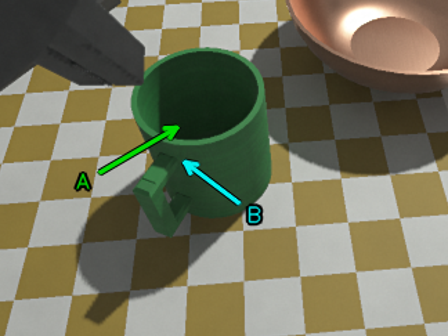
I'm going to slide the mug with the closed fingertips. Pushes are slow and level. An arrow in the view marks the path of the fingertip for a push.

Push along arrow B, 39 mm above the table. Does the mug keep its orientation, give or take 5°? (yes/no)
no
